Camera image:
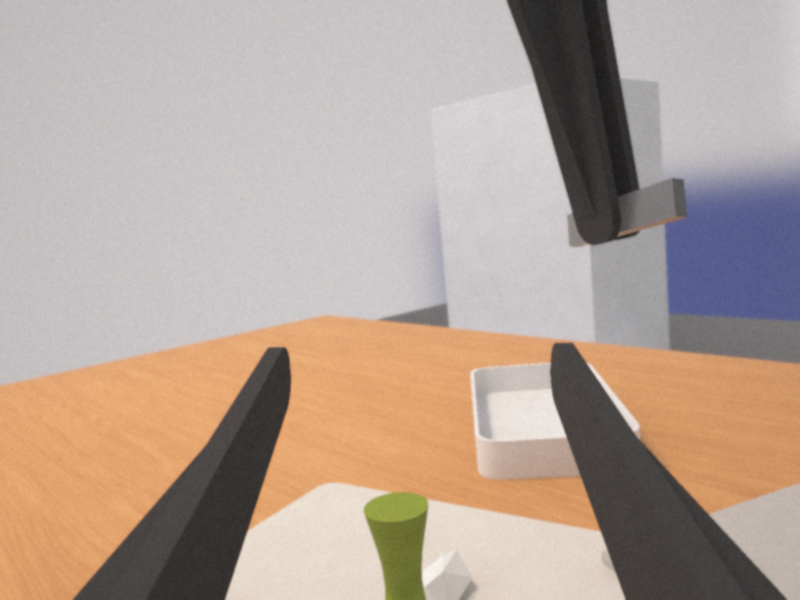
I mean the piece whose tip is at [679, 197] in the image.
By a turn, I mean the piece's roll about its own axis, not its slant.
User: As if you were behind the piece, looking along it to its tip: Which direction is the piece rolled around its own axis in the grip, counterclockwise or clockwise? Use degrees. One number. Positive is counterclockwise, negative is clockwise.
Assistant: 12
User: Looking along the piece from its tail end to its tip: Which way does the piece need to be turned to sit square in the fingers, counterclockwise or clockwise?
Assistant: Clockwise
